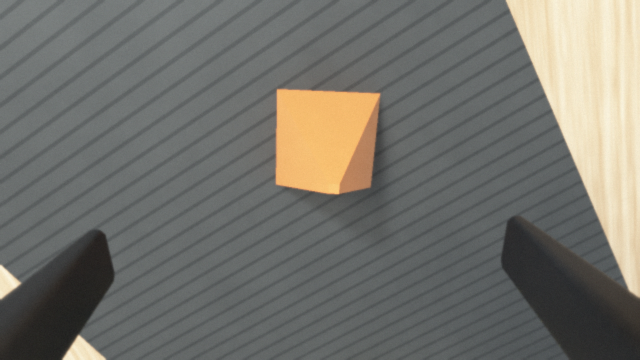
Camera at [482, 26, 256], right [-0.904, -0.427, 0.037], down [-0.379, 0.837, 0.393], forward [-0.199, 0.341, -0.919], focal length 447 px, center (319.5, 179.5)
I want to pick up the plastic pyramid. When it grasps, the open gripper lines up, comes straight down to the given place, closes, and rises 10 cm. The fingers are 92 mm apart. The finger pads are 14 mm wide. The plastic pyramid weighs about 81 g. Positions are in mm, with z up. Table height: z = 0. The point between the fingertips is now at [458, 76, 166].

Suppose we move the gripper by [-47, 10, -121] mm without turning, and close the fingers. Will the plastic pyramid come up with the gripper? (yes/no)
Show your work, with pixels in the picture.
Open fingertips: [291, 171] and [470, 166]
Their height above the table: 45 mm
Way in: clear.
The fingers overlap it by 25 mm from their tips.
Width at the pads: 23 mm
Once gripped, the pads press on it about 20° from head-on.
Weight: about 81 g
Center of mass: [327, 151], 1 mm horizontally from the middle of where it's gripped
The pads can hold that.
Answer: yes

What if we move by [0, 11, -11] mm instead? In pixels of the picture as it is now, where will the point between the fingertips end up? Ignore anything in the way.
[290, 259]

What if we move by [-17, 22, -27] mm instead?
[327, 276]

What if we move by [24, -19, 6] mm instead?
[236, 145]

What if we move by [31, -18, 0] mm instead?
[209, 128]

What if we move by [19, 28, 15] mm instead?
[177, 357]

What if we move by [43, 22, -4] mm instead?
[106, 246]

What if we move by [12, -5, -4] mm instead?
[270, 202]

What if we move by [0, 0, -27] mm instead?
[308, 197]
